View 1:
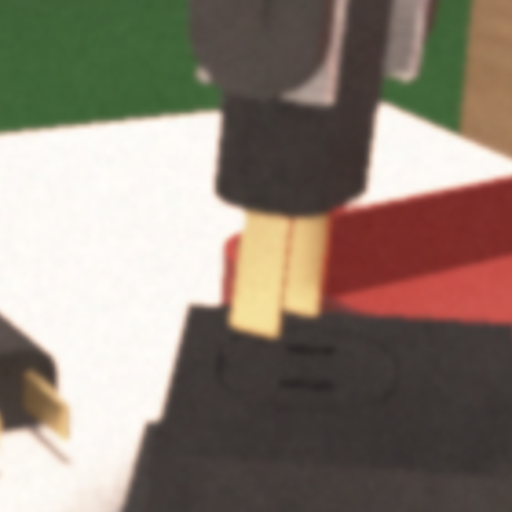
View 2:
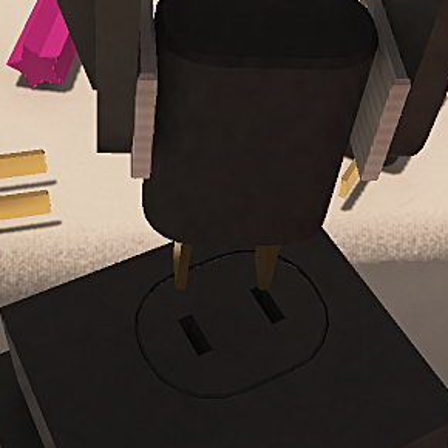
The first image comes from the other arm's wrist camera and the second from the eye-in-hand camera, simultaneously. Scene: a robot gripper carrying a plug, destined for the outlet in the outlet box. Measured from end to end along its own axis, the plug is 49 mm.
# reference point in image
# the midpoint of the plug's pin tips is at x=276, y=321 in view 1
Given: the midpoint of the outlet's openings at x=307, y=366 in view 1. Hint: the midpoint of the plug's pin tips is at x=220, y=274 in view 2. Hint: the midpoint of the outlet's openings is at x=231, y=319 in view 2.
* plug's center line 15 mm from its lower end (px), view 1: x=289, y=209
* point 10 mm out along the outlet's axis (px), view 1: x=312, y=295
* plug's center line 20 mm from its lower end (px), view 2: x=236, y=187
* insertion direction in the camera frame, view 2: [0.01, 0.70, 0.71]
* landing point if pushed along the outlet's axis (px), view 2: x=219, y=297
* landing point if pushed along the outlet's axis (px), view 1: x=273, y=364

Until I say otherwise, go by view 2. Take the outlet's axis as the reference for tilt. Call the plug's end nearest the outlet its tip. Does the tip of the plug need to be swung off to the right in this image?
Yes.

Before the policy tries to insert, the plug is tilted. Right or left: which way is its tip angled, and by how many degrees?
Left, 5 degrees

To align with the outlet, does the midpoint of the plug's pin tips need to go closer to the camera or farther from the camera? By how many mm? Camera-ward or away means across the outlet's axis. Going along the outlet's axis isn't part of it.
4.0 mm closer

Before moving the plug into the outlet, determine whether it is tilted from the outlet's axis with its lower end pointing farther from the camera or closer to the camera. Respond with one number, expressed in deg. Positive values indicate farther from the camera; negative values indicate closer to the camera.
+1

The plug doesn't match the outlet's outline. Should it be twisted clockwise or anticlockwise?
anticlockwise

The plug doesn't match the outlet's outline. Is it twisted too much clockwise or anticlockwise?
clockwise

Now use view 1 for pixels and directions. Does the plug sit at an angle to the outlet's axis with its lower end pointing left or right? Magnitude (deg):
3 deg left

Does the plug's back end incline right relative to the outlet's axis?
yes
